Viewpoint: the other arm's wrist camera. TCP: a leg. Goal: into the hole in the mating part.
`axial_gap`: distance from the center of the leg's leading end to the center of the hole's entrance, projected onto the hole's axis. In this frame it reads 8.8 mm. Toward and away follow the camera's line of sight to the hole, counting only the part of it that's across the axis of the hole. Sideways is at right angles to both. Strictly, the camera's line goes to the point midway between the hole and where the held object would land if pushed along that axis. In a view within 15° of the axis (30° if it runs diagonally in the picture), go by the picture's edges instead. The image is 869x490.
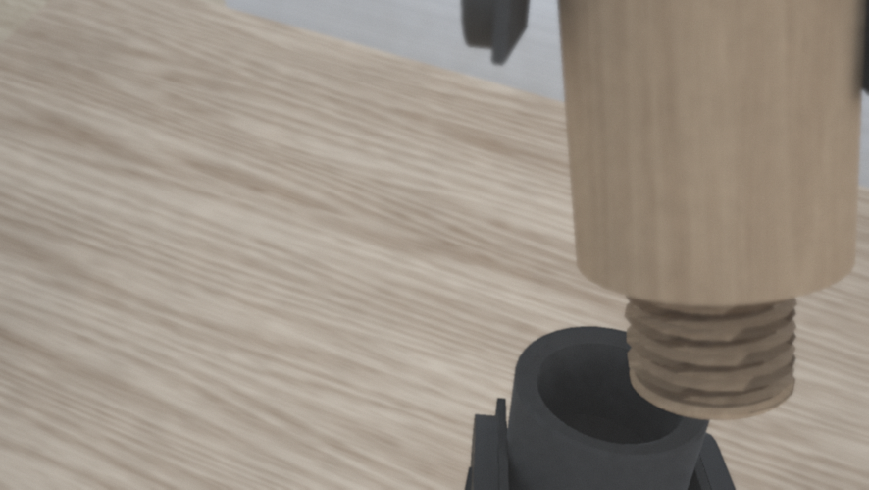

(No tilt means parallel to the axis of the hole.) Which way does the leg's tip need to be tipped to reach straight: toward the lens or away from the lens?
Away from the lens, by 8°.
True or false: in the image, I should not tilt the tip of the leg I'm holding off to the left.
False
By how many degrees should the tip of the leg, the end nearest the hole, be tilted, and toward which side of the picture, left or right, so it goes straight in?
14° to the left
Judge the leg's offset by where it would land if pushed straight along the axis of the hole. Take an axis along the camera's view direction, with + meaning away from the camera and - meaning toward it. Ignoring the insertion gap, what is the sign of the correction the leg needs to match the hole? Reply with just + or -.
+
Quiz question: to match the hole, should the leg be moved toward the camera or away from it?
Away from it
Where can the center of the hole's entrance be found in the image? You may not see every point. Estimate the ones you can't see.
(610, 382)
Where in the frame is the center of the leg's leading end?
(708, 380)
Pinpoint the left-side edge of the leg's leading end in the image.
(635, 373)
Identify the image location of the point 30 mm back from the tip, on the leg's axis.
(702, 82)
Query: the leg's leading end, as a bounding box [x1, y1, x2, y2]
[634, 347, 788, 420]
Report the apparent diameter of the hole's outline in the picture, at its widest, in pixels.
152 px
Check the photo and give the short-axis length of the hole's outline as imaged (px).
94 px
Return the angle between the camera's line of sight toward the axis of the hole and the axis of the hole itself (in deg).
50 degrees
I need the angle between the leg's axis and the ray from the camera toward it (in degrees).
60 degrees
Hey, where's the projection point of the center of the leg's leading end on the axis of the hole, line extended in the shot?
(623, 323)
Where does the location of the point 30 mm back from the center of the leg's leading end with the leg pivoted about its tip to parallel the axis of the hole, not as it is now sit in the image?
(798, 95)
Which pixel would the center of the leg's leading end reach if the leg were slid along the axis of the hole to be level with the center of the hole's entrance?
(688, 442)
